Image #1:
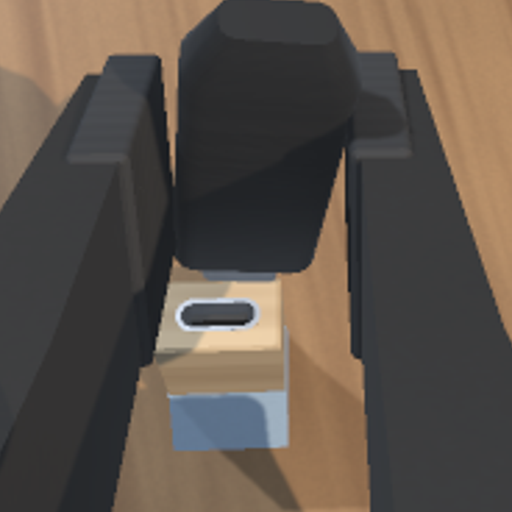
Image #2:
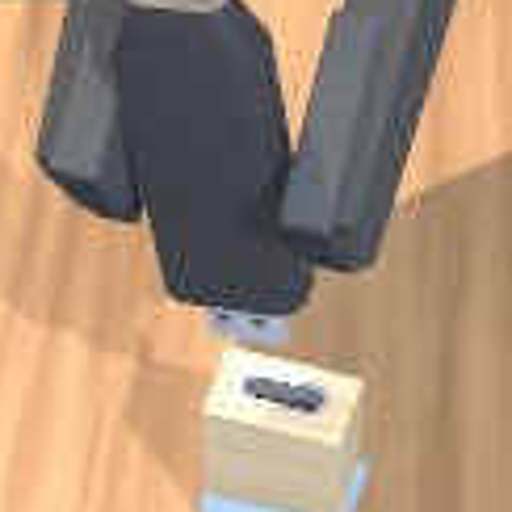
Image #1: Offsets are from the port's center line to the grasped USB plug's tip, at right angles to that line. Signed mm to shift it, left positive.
3 mm
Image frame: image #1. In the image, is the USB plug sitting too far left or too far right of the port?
Right
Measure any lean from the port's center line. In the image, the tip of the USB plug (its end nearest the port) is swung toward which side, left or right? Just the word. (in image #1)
left
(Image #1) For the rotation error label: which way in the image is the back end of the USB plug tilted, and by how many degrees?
Right, 7.8°
